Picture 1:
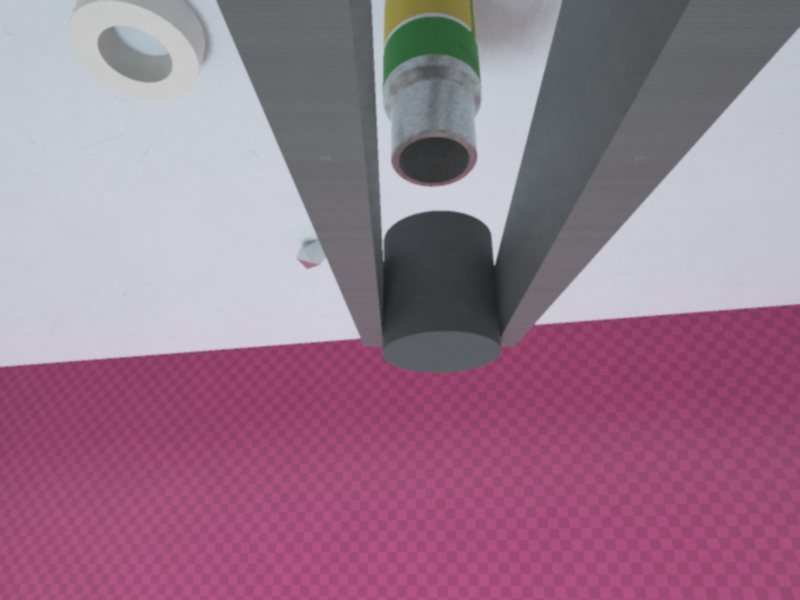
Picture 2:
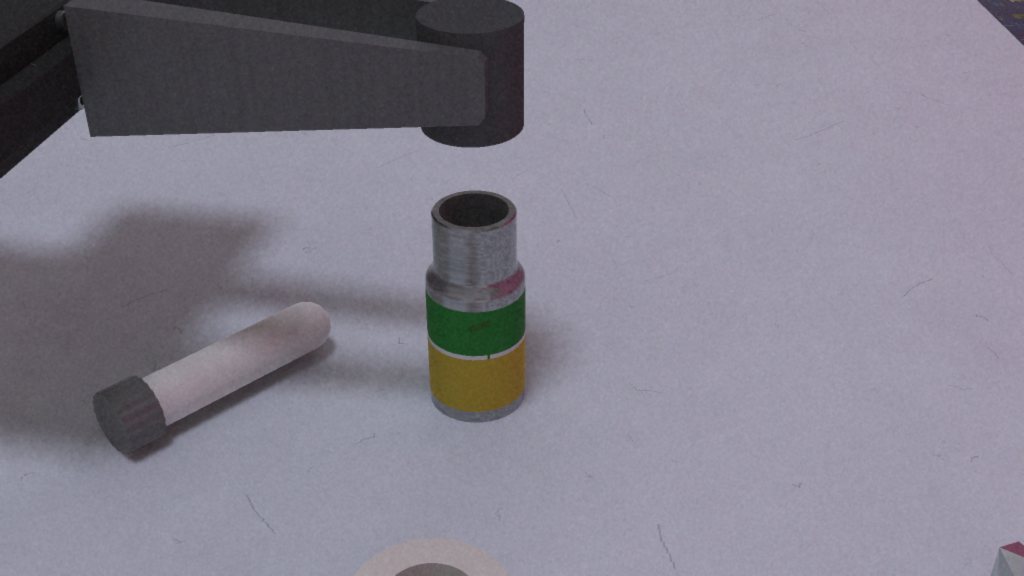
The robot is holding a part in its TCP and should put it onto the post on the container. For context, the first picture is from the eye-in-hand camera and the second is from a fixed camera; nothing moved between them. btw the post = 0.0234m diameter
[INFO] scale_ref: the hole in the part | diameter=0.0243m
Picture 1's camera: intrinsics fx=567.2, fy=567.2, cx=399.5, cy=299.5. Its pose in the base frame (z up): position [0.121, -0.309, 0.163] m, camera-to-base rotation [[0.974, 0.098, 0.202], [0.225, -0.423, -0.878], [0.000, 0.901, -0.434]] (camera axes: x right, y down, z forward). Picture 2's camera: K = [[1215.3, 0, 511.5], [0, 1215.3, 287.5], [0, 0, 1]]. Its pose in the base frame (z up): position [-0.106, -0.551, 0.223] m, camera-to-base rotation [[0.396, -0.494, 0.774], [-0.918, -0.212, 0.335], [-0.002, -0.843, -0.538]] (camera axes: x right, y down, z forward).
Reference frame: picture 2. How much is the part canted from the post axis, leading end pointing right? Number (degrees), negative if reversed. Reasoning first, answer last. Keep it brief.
Leading end at [472, 125]
30 mm back along its center line: [470, 15]
If it were straight, that would be at [470, 15]
The difference has a component of 0.1 px left
At about 4.02 px/mm, that's 0.1 / 4.02 = 0.0 mm
Its rear end leans asin(0.0 / 30) = 0° that way
So: 0
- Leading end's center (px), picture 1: [437, 240]
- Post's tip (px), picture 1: [434, 161]
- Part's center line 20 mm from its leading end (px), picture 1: [440, 313]
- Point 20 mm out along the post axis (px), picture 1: [436, 223]
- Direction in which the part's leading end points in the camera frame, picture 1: [0.00, -0.90, 0.44]
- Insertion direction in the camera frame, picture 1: [0.00, -0.90, 0.43]
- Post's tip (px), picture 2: [473, 209]
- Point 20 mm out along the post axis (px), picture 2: [472, 143]
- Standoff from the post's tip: 25.1 mm
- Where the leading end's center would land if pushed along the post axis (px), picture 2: [474, 209]
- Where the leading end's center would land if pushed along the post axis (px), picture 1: [434, 161]
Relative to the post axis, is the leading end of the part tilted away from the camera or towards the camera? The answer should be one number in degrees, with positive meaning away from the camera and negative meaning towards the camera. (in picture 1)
0
